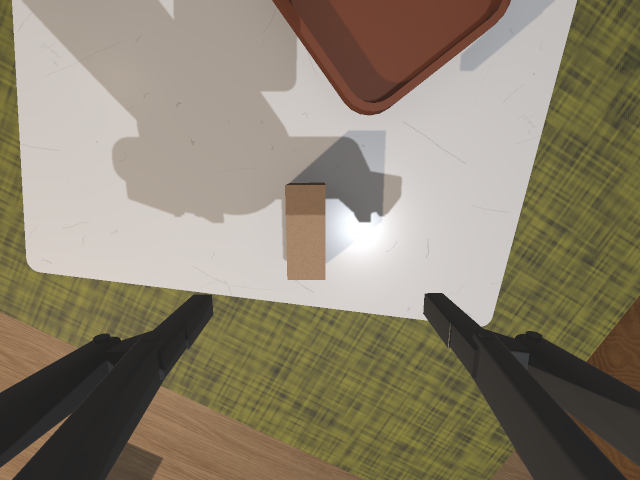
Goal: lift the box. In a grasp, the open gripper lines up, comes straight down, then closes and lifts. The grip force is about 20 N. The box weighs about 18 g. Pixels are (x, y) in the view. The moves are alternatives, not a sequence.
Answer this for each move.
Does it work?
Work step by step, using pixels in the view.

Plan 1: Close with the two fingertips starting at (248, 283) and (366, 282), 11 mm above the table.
Way in: clear.
Between the pads: nothing. They close 7 mm to the side of it.
Answer: No.

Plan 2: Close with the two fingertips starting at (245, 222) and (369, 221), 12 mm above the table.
Way in: clear.
The fingers overlap it by 26 mm from their tips.
Width at the pads: 27 mm
Once gripped, the pads press on it head-on.
Weight: about 18 g
Center of mass: (306, 229), 4 mm horizontally from the middle of where it's gripped
The pads can hold that.
Answer: Yes.

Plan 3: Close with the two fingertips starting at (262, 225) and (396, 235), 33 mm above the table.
Way in: clear.
The fingers overlap it by 5 mm from their tips.
Width at the pads: 27 mm
Once gripped, the pads press on it head-on.
Weight: about 18 g
Center of mass: (306, 229), 3 mm horizontally from the middle of where it's gripped
The pads can hold that.
Answer: Yes.
